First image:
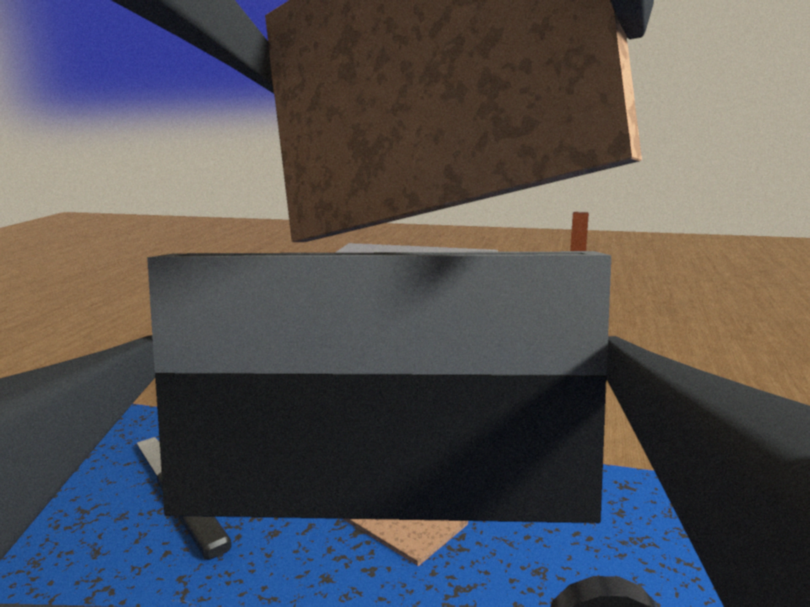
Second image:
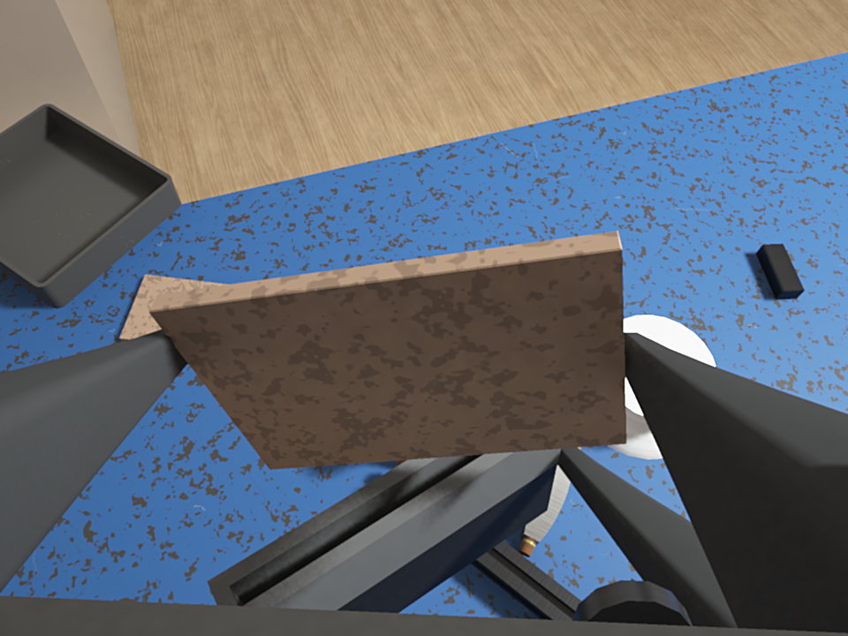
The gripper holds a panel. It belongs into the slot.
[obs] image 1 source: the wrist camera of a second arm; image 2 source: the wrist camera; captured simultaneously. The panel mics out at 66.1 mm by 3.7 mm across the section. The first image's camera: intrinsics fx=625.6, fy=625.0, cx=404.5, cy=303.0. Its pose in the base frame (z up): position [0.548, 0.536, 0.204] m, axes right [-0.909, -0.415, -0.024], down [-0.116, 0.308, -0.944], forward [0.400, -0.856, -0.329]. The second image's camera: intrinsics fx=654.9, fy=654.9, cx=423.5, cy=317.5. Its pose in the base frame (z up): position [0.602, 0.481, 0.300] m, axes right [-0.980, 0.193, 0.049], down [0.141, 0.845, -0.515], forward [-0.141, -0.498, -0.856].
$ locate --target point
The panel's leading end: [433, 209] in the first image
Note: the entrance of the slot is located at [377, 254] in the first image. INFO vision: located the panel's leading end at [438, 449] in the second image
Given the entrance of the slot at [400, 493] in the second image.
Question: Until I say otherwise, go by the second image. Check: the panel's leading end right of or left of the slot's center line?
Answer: right
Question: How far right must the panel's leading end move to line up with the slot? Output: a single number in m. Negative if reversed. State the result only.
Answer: -0.0080
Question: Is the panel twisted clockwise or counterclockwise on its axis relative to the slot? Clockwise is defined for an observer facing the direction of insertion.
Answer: clockwise
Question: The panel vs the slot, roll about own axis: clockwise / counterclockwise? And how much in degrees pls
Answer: clockwise, 36°
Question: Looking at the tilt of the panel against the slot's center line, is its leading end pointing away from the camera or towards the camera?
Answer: towards
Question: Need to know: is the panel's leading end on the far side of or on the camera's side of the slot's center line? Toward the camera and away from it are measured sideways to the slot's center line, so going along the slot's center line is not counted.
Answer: far side
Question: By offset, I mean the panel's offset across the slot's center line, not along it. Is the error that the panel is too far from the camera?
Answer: Yes
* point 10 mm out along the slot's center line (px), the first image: [377, 192]
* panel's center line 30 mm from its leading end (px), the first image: [411, 27]
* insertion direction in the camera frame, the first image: [0.01, 0.99, 0.14]
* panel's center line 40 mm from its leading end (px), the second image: [377, 297]
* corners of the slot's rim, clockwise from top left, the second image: [228, 586], [532, 399], [546, 414], [238, 608]
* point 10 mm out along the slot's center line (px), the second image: [395, 468]
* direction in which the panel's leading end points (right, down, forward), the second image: [0.23, 0.68, 0.70]
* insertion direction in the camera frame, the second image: [0.05, 0.65, 0.76]
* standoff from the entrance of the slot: 0.0072 m
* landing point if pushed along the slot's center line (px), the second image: [439, 468]
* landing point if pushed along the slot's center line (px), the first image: [433, 253]
